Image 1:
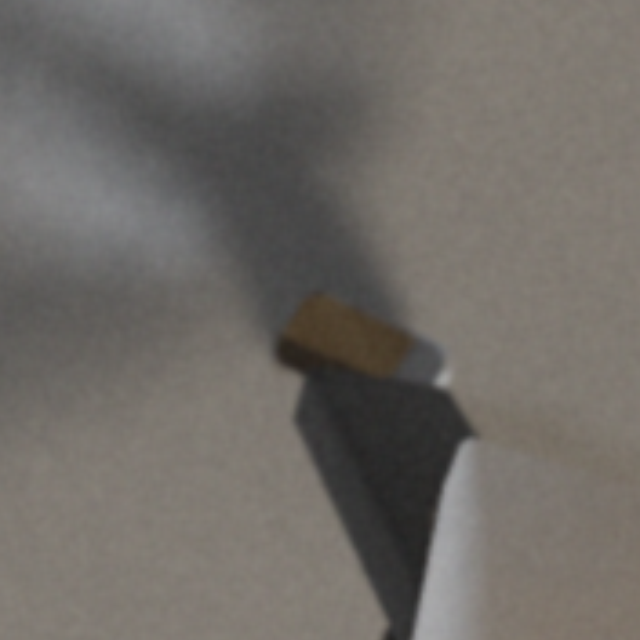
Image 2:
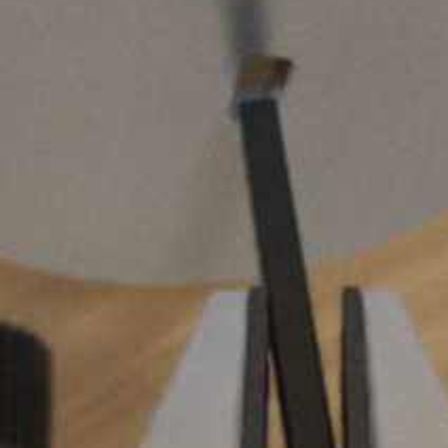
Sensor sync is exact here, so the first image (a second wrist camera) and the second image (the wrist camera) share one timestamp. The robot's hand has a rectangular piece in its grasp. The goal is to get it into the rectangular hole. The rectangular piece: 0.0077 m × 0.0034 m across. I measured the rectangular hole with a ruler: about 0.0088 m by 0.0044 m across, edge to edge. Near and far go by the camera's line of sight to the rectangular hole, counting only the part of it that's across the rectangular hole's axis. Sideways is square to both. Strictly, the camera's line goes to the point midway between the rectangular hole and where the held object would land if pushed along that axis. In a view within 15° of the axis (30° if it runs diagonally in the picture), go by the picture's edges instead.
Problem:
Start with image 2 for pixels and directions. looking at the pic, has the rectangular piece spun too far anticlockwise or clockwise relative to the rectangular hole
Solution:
anticlockwise
